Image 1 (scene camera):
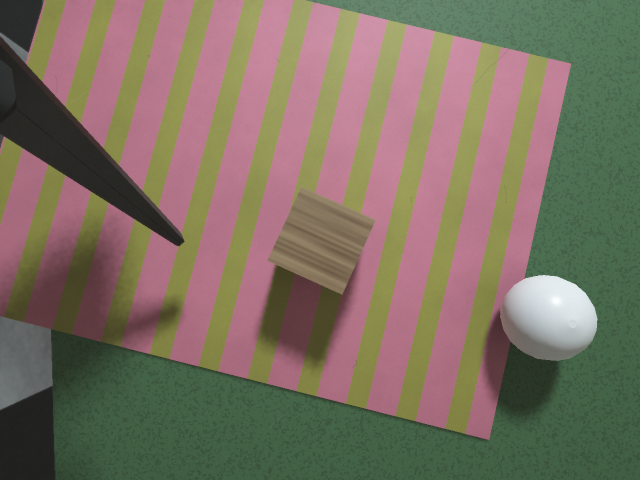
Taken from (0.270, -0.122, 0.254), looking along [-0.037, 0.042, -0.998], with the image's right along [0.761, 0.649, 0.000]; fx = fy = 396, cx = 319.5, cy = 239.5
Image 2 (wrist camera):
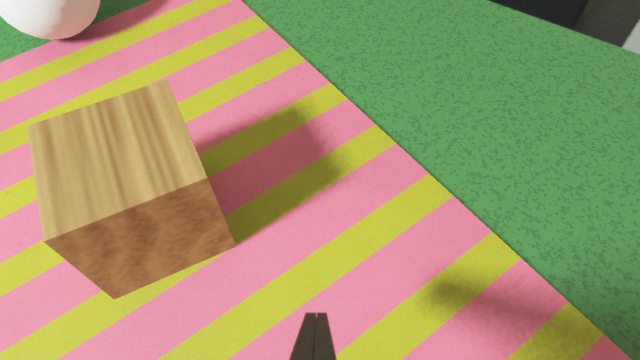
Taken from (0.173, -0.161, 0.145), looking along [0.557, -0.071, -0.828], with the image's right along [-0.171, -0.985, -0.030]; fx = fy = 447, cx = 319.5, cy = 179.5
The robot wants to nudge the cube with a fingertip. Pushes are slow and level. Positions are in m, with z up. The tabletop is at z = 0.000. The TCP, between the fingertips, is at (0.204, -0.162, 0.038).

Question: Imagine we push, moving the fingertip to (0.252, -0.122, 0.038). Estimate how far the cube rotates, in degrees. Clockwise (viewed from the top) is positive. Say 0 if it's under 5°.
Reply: 0
